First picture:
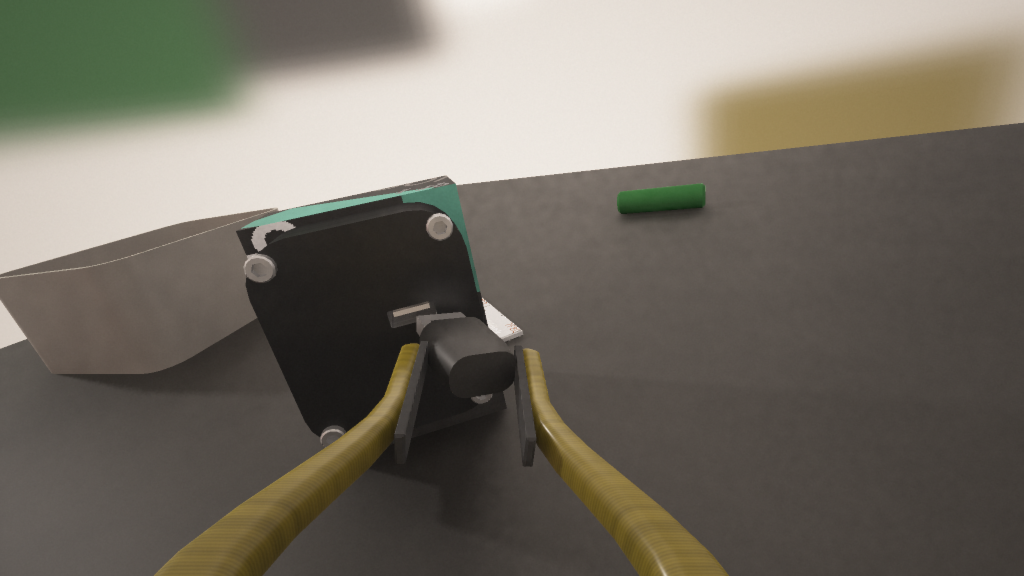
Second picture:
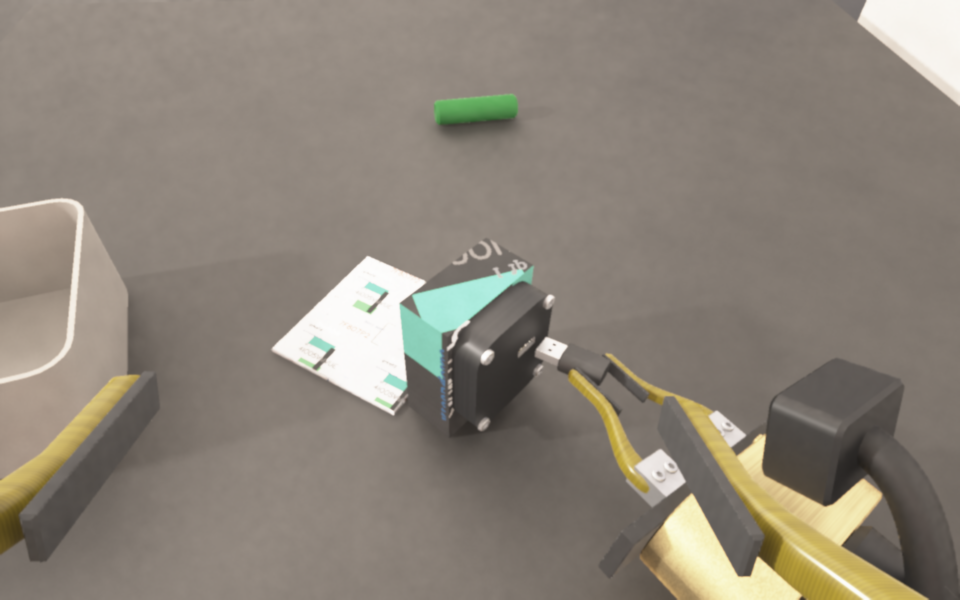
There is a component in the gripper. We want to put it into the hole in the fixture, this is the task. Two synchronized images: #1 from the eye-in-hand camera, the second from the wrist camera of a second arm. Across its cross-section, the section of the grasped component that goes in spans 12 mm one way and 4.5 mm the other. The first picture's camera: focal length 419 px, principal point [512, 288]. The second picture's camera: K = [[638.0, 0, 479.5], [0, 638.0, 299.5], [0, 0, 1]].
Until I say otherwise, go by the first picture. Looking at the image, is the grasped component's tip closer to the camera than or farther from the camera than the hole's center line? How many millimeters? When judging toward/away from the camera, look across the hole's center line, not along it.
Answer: 1.7 mm farther

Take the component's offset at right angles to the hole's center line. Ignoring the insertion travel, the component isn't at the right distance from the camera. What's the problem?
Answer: It's too far from the camera.

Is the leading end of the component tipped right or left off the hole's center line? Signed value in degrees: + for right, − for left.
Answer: -11

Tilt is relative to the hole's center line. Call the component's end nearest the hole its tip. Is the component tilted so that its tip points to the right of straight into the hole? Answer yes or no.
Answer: no

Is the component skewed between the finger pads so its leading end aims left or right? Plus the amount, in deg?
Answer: 21° left

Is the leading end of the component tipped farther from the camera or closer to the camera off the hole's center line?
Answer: farther

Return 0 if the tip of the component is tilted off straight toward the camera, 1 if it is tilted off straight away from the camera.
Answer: 1

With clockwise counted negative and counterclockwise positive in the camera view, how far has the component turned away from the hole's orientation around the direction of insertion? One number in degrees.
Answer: -15°

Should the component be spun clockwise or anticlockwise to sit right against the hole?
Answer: anticlockwise
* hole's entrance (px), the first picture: [412, 314]
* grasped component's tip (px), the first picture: [439, 321]
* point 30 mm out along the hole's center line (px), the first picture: [415, 371]
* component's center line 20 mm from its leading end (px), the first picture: [463, 350]
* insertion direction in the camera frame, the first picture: [-0.24, -0.33, 0.92]
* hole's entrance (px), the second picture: [526, 347]
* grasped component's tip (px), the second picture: [540, 346]
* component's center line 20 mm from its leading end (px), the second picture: [579, 363]
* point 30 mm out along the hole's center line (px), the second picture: [579, 382]
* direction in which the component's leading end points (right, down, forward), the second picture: [-0.87, -0.35, 0.34]
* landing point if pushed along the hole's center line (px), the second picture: [534, 342]
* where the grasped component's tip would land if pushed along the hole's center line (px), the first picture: [438, 316]

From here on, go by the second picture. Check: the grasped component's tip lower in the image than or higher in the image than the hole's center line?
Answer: higher

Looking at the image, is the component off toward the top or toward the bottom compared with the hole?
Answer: It's off toward the top of the image.
